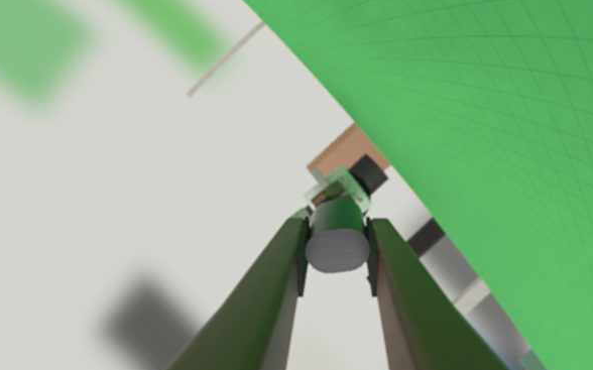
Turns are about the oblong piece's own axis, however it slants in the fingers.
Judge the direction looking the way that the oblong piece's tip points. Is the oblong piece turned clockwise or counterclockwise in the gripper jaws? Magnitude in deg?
Counterclockwise, 7.9°

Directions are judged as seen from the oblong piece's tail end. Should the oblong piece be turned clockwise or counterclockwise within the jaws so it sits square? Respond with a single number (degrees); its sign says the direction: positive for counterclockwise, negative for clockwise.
-7.9

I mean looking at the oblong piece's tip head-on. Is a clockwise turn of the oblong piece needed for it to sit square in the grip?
No
